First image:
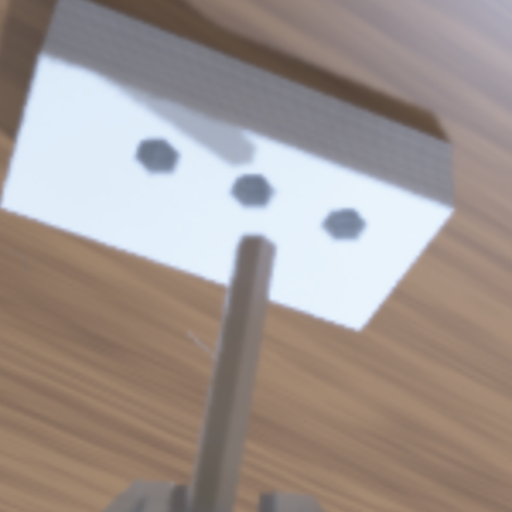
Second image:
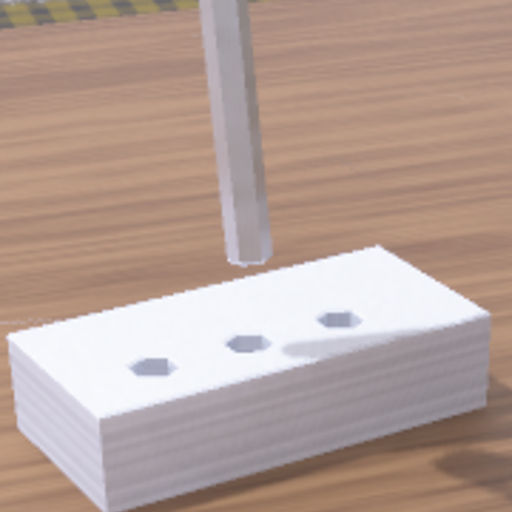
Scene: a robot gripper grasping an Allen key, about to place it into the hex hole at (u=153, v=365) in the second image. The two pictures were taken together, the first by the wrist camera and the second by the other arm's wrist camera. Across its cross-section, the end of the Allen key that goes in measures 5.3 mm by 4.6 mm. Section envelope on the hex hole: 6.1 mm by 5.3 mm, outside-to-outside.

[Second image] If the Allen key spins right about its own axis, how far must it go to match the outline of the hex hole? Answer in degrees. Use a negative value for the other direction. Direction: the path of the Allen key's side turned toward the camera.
-5
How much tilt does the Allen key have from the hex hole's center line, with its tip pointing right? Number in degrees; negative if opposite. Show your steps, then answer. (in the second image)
Tip at [250, 260]
20 mm back along its center line: [231, 80]
If it were straight, that would be at [245, 85]
The difference has a component of 12.8 px left
At about 9.0 px/mm, that's 12.8 / 9.0 = 1.4 mm
Its tail end leans asin(1.4 / 20) = 4° that way, so its tip points right
Answer: +4
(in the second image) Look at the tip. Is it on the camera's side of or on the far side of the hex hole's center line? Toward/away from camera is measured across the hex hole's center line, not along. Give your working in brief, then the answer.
The second image: tip at [250, 260], hex hole at [153, 365]
The first image: tip at [256, 244], hex hole at [343, 226]
Let g be the gap along the axis, d the offset away from the second image's camera, and s the offset to the right in the second image
s ≈ 12.0 mm
In the second image it looks 11.5 mm out along the axis: 0.91 g + 0.42 d - 0.01 s = 11.5
In the first image it looks -10.3 mm across the axis (right is positive): -0.77 d - 0.64 s = -10.3
Solving: g = 11.2 mm, d = 3.4 mm
Answer: far side
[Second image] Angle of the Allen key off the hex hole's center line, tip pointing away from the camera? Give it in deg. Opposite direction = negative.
-7
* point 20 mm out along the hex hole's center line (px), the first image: [336, 341]
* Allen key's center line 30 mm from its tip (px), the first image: [217, 465]
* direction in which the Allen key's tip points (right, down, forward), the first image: [0.16, -0.88, 0.44]
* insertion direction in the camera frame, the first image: [0.12, -0.82, 0.57]
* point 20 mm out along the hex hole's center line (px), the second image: [142, 200]
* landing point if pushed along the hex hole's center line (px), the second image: [252, 349]
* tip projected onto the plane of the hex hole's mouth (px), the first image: [264, 181]
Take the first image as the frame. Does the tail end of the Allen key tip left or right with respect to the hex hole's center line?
left
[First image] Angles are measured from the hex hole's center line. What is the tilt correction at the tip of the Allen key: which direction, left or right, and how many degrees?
Left, 3°
